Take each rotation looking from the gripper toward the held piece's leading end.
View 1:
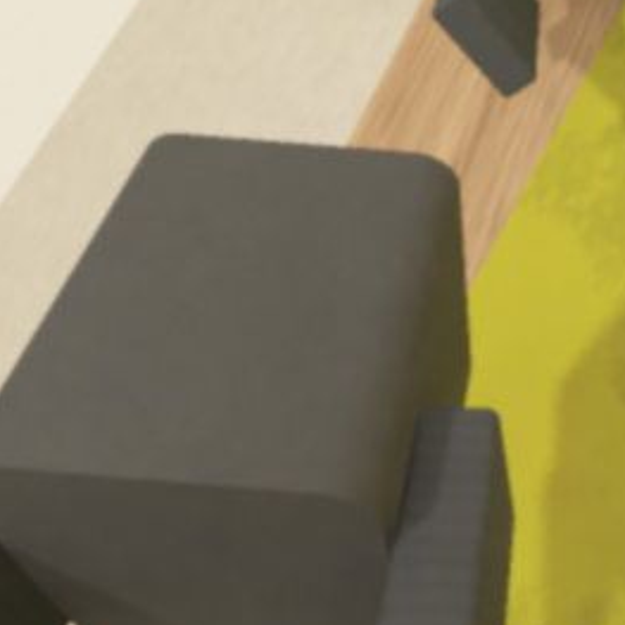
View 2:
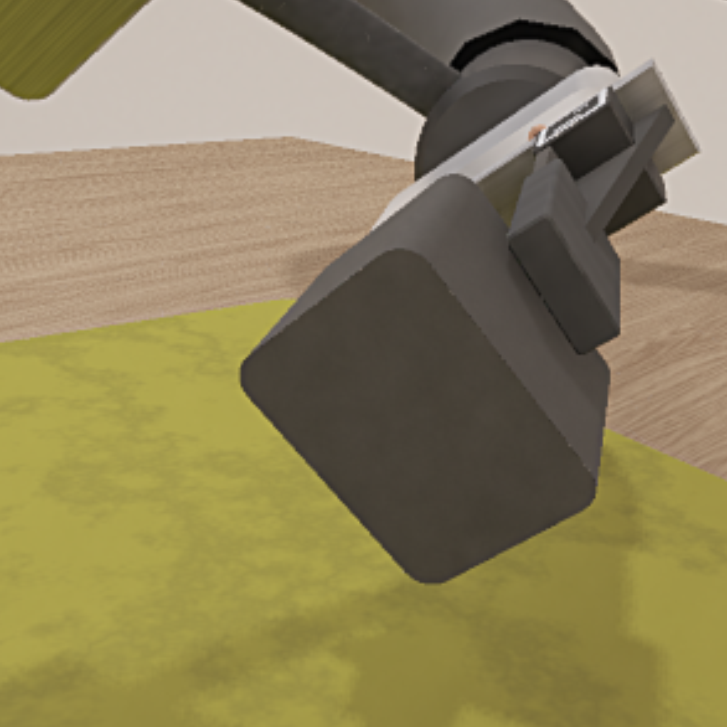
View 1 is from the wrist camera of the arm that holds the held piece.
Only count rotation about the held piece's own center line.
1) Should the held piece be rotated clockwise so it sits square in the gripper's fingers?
no
